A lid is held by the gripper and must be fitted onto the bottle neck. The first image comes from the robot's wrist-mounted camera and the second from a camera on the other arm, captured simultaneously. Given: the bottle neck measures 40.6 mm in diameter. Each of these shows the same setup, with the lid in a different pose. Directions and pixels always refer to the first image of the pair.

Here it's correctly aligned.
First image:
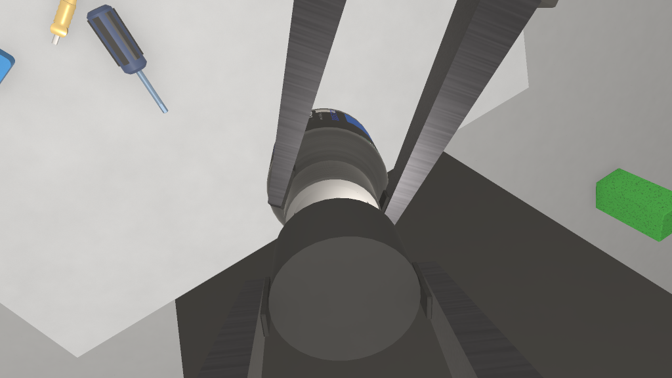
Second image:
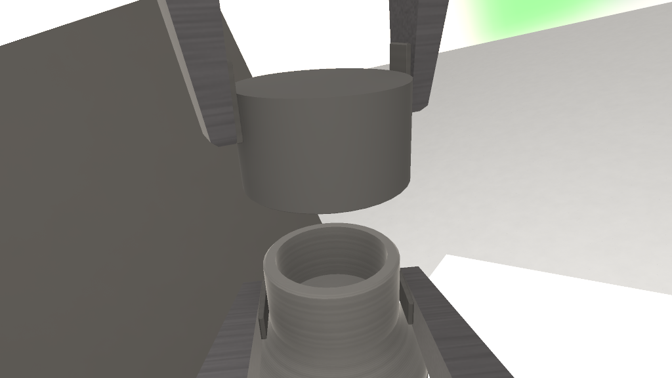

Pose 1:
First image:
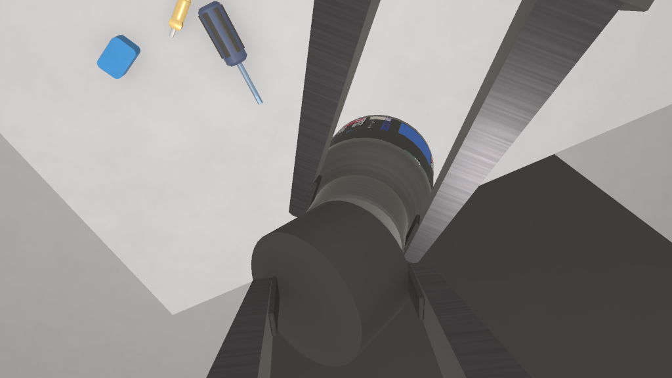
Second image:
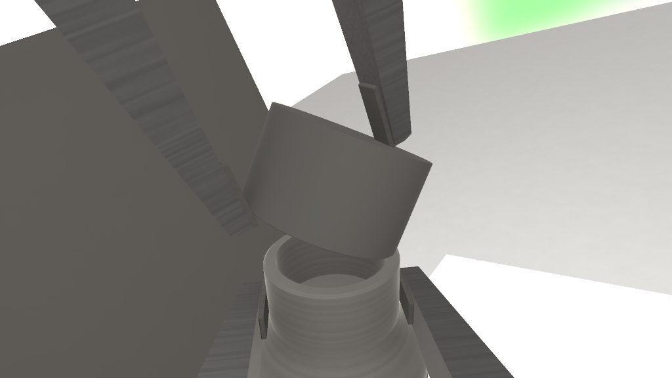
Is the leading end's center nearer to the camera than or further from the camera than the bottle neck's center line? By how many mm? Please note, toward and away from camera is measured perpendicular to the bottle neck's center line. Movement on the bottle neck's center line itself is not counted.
Nearer, 2.4 mm
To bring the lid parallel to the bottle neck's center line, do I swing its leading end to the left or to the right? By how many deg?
Left, 25°
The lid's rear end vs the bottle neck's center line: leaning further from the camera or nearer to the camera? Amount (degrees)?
Further, 9°
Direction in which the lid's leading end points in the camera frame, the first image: [0.63, -0.34, 0.70]

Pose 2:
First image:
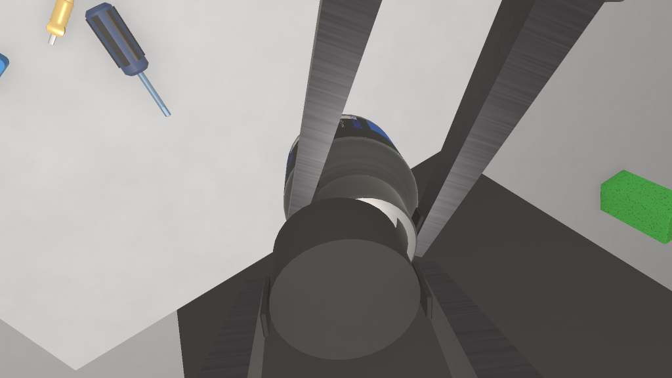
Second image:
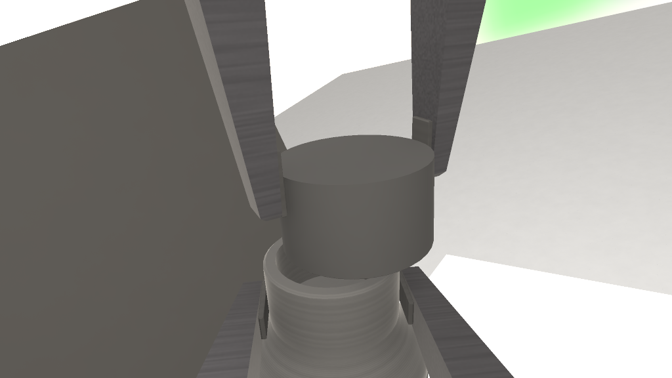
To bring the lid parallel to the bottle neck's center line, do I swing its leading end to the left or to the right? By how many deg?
Right, 1°
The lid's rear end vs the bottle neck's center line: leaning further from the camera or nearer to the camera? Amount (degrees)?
Further, 2°
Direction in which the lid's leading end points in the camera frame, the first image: [-0.09, -0.43, 0.90]

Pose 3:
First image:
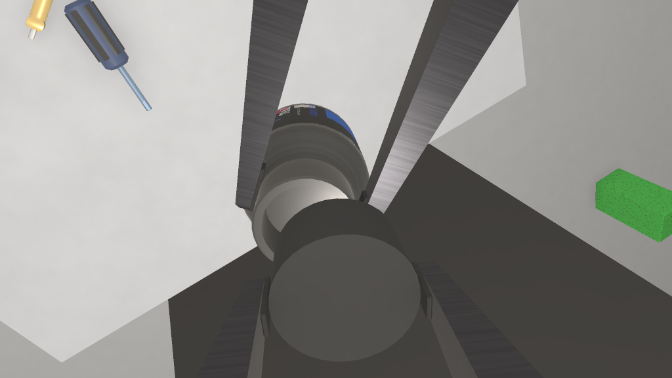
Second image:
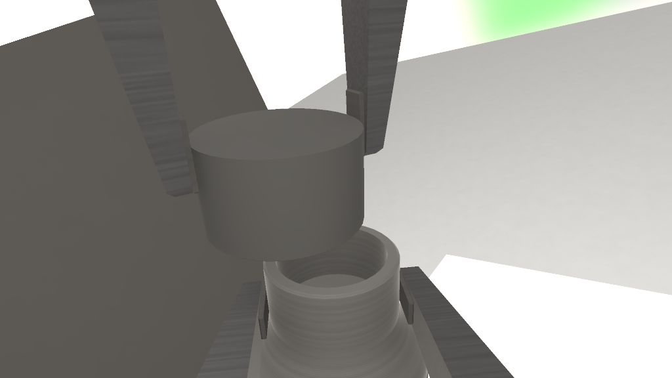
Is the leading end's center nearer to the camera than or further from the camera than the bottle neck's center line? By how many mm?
Further, 6.5 mm
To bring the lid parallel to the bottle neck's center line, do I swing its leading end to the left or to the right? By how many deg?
0°
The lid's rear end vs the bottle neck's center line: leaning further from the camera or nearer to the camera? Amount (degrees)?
Nearer, 2°
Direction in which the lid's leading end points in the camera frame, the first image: [-0.07, -0.37, 0.93]

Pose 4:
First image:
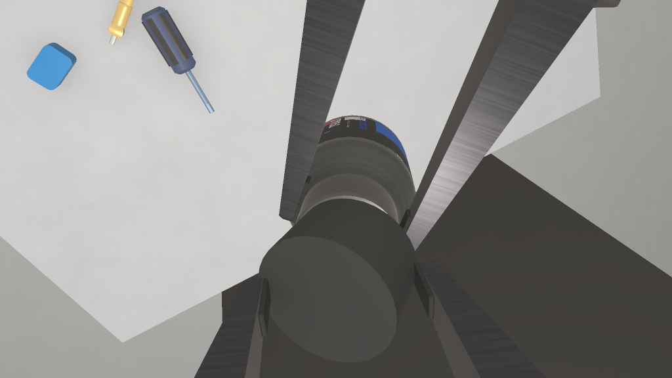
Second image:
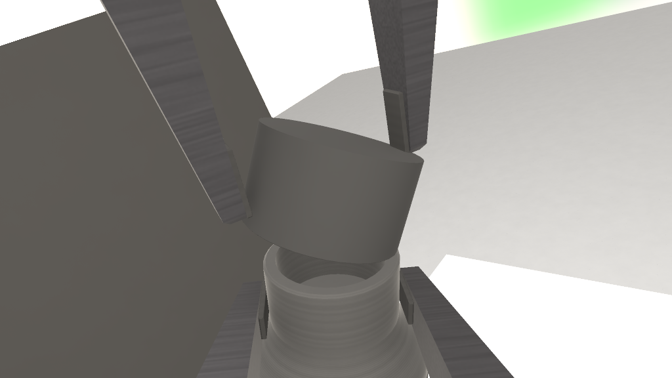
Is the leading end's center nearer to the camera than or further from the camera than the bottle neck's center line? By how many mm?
Nearer, 0.5 mm
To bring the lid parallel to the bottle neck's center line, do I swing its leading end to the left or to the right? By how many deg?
Left, 19°
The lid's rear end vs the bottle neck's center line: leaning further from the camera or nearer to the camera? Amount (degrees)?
Further, 3°
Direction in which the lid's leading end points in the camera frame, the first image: [0.39, -0.39, 0.83]

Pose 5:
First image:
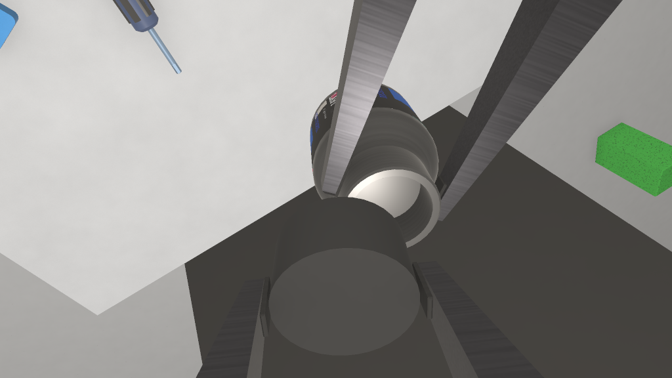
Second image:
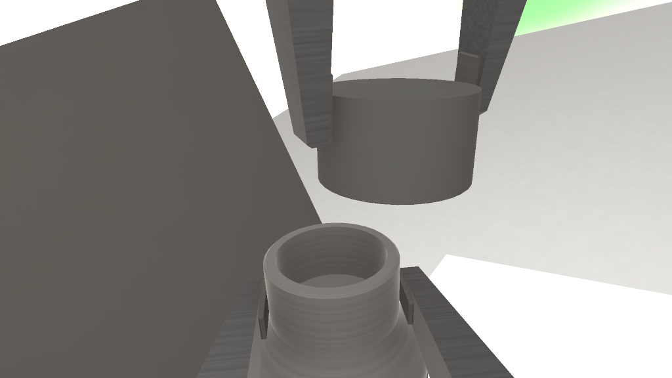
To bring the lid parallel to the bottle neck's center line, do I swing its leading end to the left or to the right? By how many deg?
Left, 3°
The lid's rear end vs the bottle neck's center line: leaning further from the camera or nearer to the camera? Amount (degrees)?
Further, 1°
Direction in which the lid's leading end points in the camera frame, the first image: [-0.04, -0.52, 0.85]
